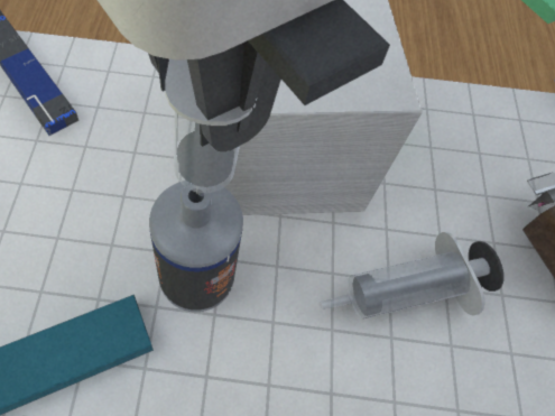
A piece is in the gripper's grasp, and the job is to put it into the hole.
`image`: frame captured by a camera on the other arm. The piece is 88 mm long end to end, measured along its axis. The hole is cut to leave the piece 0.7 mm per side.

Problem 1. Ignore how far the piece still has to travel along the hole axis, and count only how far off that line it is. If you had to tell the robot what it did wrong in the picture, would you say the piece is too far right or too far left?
I'd say it's too far right.
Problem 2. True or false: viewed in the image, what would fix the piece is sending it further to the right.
False
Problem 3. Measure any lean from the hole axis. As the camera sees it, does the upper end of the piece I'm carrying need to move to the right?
No
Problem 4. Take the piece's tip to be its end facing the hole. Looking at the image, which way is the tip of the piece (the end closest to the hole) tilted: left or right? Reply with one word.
left
